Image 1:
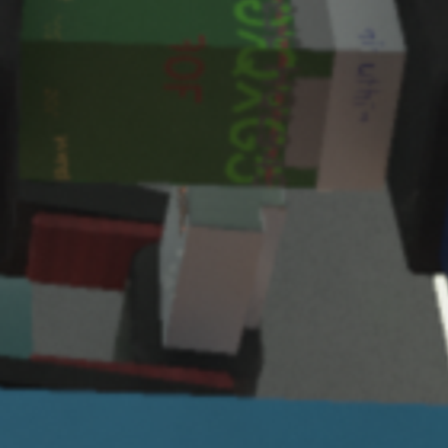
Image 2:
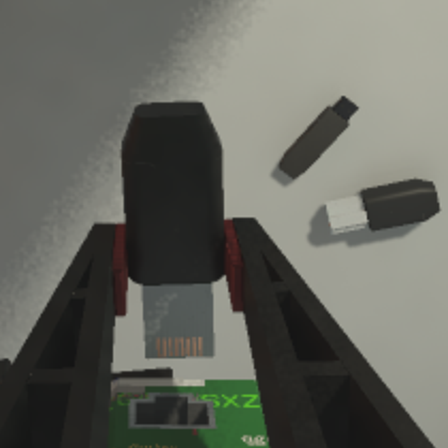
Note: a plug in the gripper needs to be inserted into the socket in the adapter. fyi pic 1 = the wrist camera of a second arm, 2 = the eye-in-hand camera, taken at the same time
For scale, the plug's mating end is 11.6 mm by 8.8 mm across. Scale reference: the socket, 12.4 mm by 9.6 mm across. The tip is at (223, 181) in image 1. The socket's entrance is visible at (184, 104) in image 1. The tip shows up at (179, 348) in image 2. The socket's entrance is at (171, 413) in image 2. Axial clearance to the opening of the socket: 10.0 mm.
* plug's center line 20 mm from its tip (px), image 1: (187, 341)
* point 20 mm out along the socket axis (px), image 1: (171, 271)
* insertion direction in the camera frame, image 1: [0.02, -0.85, -0.53]
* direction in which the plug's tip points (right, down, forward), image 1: [0.12, -0.86, -0.49]
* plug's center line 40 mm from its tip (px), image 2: (170, 126)
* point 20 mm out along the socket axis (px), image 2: (172, 303)
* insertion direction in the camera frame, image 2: [0.01, 0.98, 0.20]
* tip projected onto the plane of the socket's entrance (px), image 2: (179, 401)
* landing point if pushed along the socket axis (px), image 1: (231, 95)

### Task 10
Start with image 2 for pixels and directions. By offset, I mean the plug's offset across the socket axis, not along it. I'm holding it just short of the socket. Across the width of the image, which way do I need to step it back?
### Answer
To the left.

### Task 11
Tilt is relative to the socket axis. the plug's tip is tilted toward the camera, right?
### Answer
no

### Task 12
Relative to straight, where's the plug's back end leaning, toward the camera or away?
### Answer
It's leaning toward the camera.

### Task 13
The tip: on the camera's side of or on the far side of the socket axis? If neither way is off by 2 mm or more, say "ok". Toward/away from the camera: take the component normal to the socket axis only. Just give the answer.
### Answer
far side

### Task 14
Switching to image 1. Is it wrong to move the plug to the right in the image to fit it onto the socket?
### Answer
Yes

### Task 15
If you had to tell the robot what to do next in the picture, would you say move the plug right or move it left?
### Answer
I'd say move it left.

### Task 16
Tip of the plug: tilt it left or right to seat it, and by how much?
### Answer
Left by 5°
